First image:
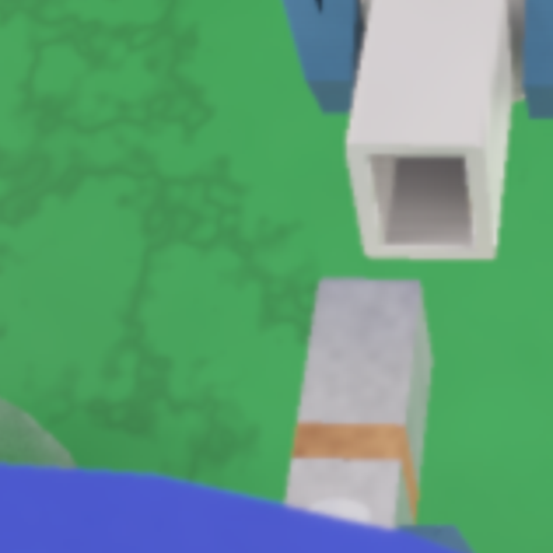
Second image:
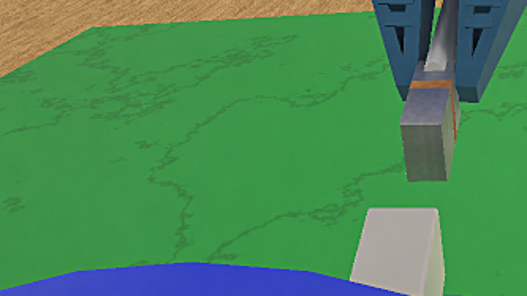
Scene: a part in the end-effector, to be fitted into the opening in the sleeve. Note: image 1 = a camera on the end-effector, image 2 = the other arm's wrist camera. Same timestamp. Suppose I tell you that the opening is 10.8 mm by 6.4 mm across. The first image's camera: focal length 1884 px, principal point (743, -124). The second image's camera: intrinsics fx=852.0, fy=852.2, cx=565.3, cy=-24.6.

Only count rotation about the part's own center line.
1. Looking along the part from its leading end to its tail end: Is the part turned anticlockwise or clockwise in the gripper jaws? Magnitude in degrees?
anticlockwise, 3.1°

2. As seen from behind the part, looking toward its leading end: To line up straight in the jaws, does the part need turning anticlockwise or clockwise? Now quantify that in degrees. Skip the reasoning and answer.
anticlockwise, 3.1°

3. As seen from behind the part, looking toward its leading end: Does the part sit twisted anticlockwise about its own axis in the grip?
no
